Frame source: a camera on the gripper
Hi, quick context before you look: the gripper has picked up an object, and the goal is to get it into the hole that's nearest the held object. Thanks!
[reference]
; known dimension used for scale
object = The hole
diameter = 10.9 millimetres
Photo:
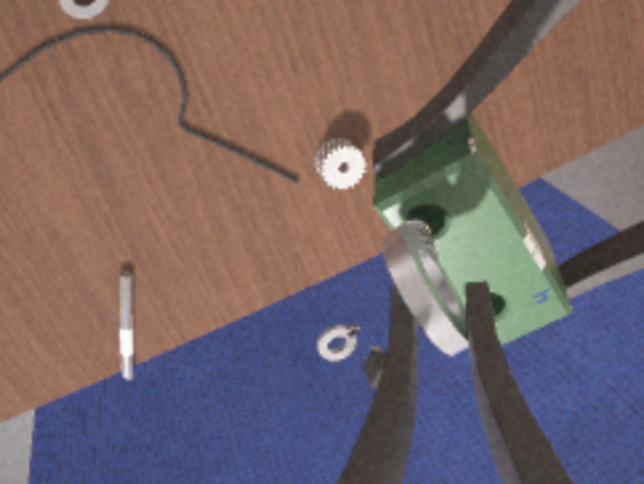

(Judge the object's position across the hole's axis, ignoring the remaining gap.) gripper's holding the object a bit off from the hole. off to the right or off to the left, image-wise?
to the left
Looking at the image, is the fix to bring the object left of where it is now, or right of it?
The fix is to bring it right.
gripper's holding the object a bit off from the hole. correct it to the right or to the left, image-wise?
to the right
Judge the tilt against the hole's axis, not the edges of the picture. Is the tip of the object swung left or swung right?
It's swung left.
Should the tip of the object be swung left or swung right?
It should be swung right.
